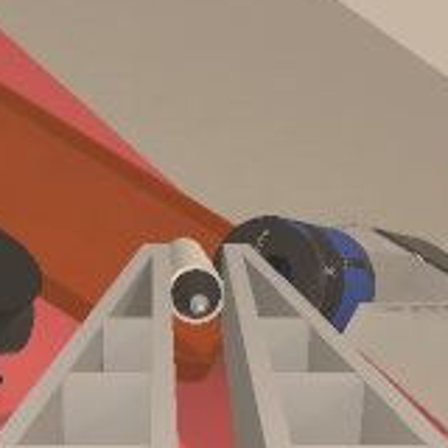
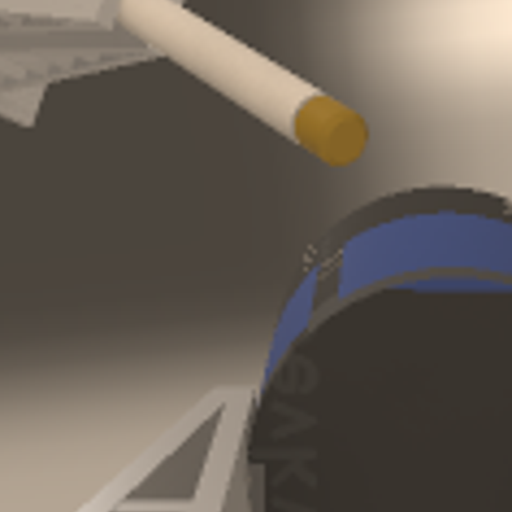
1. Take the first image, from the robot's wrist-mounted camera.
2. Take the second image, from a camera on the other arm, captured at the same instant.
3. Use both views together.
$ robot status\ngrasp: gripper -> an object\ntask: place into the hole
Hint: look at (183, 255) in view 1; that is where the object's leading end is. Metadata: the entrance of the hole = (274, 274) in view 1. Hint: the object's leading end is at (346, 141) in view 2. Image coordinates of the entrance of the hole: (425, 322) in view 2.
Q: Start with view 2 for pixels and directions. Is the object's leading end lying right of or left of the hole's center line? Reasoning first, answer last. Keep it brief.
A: Leading end at (346, 141), hole at (425, 322)
Gap along the axis ≈ 67.8 mm
Pushed straight in, it lands at (327, 261)
Its miss has a component of 97.5 px left
Scale that way ≈ 9.93 px/mm
Offset = 97.5 / 9.93 = 9.8 mm
So: Left

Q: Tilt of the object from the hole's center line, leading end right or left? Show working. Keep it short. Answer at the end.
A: Leading end at (346, 141)
50 mm back along its center line: (192, 43)
If it were straight, that would be at (355, 87)
The difference has a component of 157.8 px left
At about 6.17 px/mm, that's 157.8 / 6.17 = 25.6 mm
Its tail end leans asin(25.6 / 50) = 31° that way, so its leading end points right
So: Right

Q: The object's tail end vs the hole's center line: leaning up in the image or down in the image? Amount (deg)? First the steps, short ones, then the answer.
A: Leading end at (346, 141)
50 mm back along its center line: (192, 43)
If it were straight, that would be at (355, 87)
The difference has a component of 51.0 px up in the image
At about 6.31 px/mm, that's 51.0 / 6.31 = 8.1 mm
Its tail end leans asin(8.1 / 50) = 9° that way, so its leading end points down in the image
So: Up, 9°

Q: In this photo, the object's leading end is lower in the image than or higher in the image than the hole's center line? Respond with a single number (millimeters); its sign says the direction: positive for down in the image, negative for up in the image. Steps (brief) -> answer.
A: Leading end at (346, 141), hole at (425, 322)
Gap along the axis ≈ 67.8 mm
Pushed straight in, it lands at (327, 261)
Its miss has a component of 61.6 px up in the image
Scale that way ≈ 9.71 px/mm
Offset = 61.6 / 9.71 = 6.3 mm
So: -6.3
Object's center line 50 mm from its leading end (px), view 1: (190, 278)
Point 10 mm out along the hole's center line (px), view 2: (424, 296)
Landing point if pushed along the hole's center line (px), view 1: (316, 273)

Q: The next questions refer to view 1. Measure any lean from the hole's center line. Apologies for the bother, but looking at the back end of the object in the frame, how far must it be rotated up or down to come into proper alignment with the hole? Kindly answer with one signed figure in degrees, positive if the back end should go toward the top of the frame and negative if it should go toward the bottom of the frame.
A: +4°

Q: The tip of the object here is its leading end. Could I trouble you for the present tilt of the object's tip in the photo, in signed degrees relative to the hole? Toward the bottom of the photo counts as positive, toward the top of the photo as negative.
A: -4°
